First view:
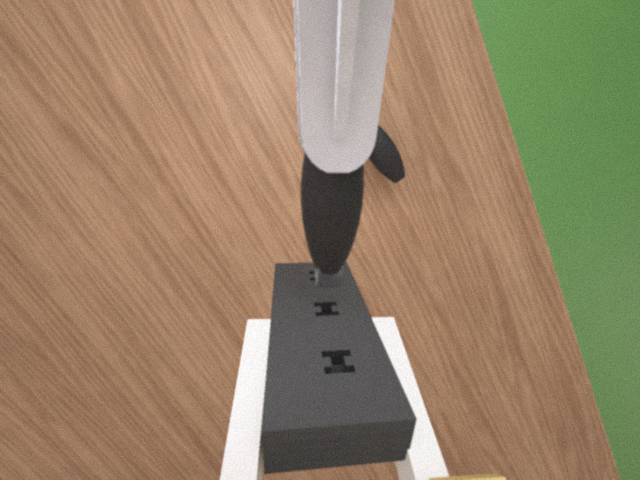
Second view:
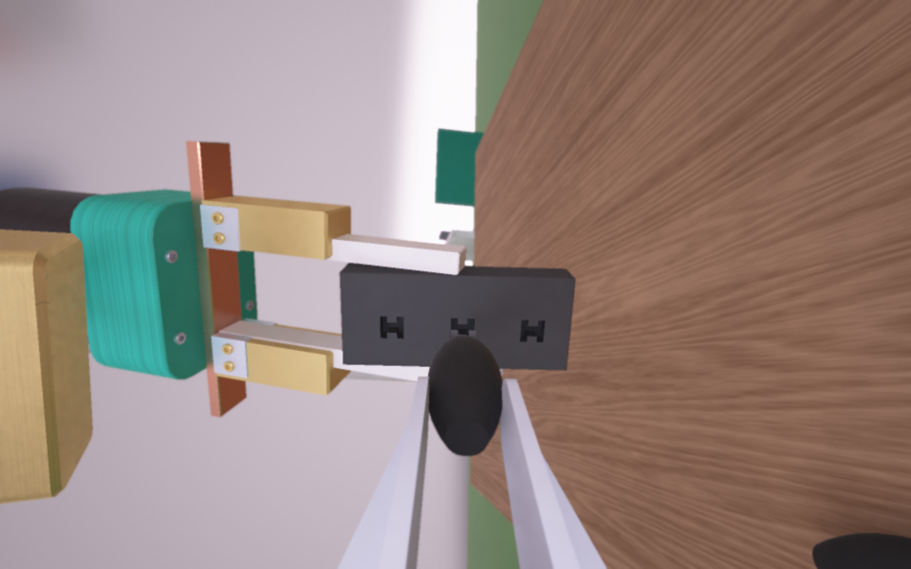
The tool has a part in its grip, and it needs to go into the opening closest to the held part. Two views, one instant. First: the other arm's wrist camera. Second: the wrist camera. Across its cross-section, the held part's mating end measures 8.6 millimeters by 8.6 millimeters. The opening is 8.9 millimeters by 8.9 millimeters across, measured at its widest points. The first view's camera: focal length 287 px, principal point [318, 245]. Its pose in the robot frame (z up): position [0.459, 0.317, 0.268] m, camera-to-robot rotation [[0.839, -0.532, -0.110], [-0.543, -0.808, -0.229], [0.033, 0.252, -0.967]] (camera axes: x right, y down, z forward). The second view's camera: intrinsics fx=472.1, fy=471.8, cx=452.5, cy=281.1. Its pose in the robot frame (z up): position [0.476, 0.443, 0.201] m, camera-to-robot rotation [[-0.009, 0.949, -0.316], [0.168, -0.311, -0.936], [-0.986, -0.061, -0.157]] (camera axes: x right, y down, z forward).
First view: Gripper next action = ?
It's lined up and straight, so guide it straight in.

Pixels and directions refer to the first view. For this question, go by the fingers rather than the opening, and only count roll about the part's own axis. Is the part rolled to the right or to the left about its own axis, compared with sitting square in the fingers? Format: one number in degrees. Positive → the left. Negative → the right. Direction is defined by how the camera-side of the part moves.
0.0

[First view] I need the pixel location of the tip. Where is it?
[327, 282]

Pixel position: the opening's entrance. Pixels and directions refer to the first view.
[326, 308]

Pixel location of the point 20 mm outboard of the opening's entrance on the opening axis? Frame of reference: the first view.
[328, 261]

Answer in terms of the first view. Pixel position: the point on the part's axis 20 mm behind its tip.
[329, 230]

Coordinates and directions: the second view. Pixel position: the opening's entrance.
[462, 329]

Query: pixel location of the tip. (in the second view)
[462, 341]

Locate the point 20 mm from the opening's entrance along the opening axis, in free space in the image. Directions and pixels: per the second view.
[463, 351]

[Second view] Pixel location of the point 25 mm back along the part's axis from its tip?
[464, 373]

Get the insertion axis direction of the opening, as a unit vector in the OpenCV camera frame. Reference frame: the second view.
[0.00, -0.26, 0.96]

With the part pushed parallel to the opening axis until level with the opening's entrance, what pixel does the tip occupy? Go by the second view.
[462, 329]

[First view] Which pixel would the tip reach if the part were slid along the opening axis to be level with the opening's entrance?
[326, 308]
